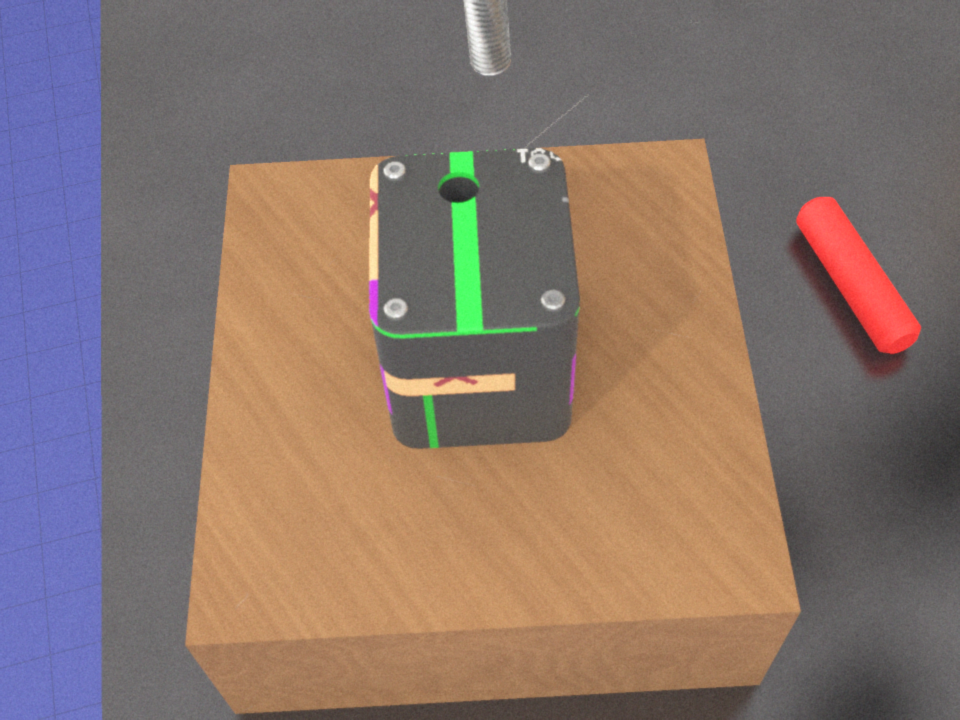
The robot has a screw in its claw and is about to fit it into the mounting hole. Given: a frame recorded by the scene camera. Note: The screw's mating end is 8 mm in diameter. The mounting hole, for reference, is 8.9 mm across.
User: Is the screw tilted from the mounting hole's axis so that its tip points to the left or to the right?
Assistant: Right

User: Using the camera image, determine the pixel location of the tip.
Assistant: (490, 62)

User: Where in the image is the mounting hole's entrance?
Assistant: (458, 187)

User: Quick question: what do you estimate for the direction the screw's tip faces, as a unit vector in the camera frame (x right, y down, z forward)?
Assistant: [0.07, 0.51, 0.85]

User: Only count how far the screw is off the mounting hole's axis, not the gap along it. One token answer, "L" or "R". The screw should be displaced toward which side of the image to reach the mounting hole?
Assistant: L

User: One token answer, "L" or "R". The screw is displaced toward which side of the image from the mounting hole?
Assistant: R

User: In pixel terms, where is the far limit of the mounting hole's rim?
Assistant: (458, 171)

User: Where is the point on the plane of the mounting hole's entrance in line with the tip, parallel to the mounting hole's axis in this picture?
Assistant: (494, 174)

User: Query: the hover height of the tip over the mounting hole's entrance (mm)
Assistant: 32 mm

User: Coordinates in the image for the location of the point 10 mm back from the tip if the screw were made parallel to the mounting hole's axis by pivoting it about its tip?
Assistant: (489, 21)

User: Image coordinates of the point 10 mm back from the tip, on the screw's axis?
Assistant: (487, 22)

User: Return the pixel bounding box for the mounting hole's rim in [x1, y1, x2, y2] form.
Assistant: [438, 171, 479, 203]

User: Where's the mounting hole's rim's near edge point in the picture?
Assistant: (459, 203)

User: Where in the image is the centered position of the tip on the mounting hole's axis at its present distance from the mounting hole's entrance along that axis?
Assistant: (450, 76)

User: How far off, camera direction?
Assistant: 3 mm too far from the camera.

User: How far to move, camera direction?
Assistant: 3 mm toward the camera.

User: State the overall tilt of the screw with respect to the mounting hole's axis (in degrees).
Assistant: 3 degrees
